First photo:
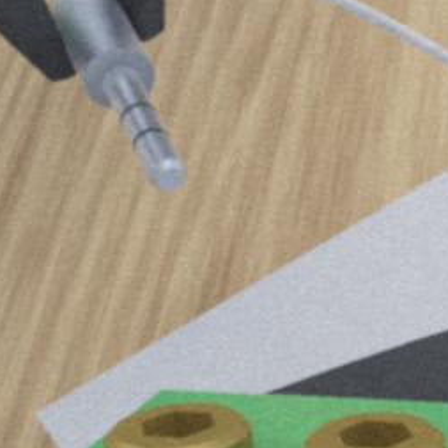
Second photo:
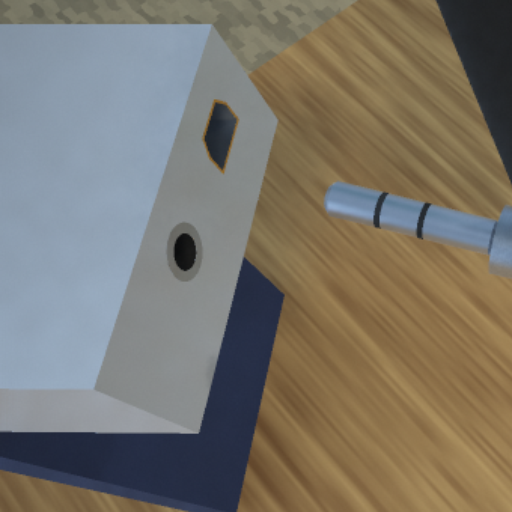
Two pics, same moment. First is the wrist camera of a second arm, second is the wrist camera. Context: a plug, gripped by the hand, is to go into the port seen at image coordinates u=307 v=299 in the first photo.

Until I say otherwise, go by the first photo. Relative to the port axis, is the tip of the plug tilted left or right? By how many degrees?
Left, 9°
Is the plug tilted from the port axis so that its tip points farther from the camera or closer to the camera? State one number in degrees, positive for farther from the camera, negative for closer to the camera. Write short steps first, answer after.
Tip at x=170, y=178
50 mm back along its center line: x=90, y=21
If it were straight, that would be at x=25, y=8
The difference has a component of 42.9 px farther from the camera
At about 4.63 px/mm, that's 42.9 / 4.63 = 9.3 mm
Its back end leans asin(9.3 / 50) = 11° that way, so its tip points closer to the camera
Answer: -11
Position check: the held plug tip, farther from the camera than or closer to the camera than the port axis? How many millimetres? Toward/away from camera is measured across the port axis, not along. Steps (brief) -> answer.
The first photo: tip at x=170, y=178, port at x=307, y=299
The second photo: tip at x=329, y=197, port at x=185, y=252
Let g be the gap along the axis, d the offset away from the first photo's camera, and s the offset to the right in the first photo
s ≈ -4.2 mm
In the first photo it looks 29.1 mm out along the axis: 0.85 g - 0.53 d - 0.01 s = 29.1
In the second photo it looks 21.7 mm out along the axis: 0.85 g + 0.39 d - 0.34 s = 21.7
Solving: g = 28.2 mm, d = -9.6 mm
Answer: Closer, 9.6 mm
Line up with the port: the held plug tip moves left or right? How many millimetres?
Right, 4.2 mm
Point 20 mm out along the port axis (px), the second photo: x=294, y=252
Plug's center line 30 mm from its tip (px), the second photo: x=498, y=239
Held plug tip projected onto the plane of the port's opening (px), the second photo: x=168, y=196
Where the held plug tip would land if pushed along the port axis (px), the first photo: x=265, y=290
